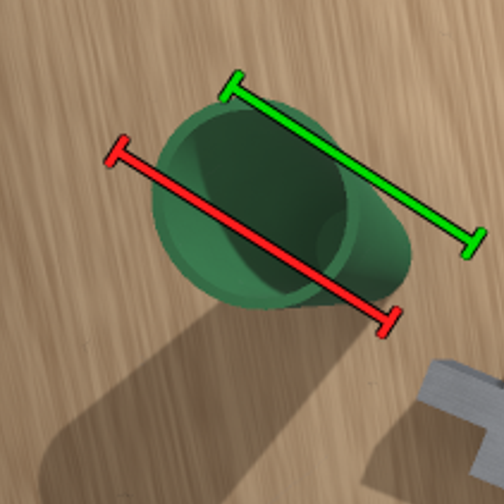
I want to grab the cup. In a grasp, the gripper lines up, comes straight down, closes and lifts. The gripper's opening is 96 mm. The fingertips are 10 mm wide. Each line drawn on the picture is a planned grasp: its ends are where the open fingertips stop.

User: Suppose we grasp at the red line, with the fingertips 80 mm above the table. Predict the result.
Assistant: It's held firmly, and lifts cleanly.
